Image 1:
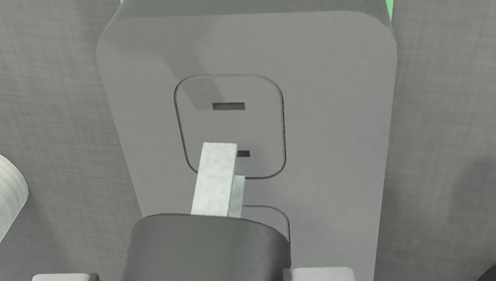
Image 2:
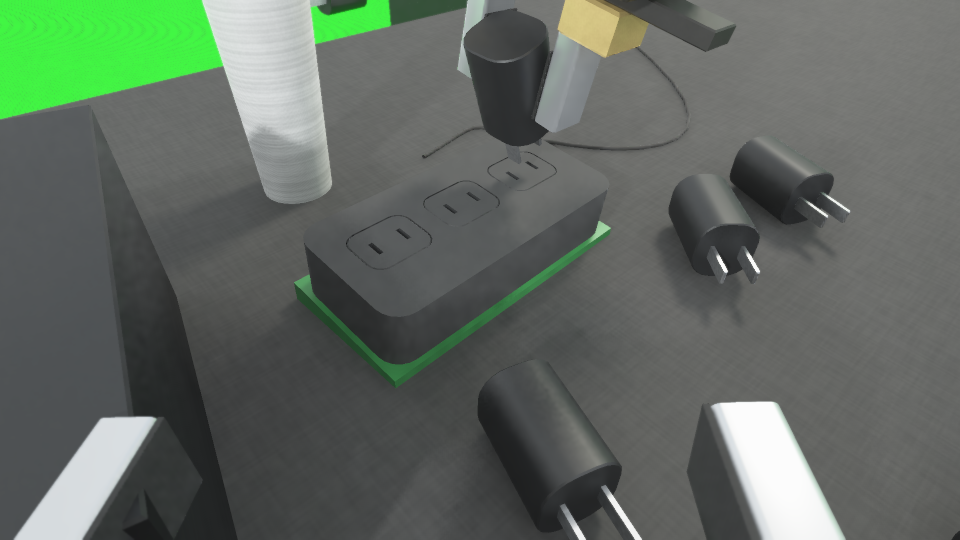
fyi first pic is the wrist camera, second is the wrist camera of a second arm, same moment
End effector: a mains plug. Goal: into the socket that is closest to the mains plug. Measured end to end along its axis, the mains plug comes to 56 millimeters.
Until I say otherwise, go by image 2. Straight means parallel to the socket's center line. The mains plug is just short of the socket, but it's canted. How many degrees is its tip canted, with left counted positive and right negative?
-14°
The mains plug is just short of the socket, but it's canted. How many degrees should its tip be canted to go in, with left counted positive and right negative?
+14°
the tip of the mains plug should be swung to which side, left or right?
left
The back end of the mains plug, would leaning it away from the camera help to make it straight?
Yes
